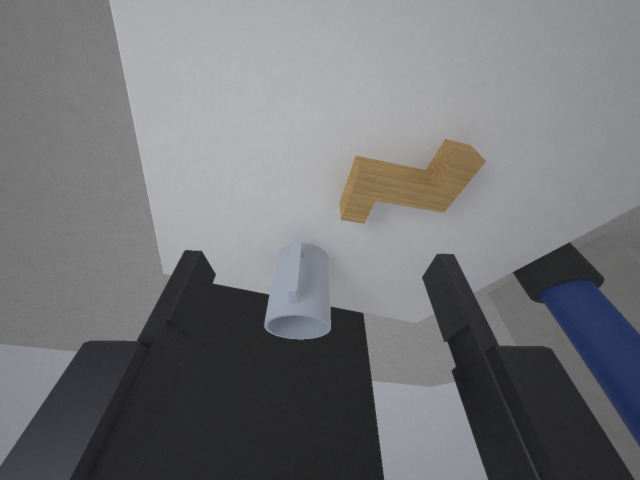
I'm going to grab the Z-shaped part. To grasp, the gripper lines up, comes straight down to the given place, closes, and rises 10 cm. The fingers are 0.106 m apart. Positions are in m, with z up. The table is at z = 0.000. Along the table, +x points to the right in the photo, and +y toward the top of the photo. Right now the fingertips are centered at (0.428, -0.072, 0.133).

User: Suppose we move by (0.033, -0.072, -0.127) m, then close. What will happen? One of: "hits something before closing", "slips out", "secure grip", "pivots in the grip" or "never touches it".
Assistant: secure grip
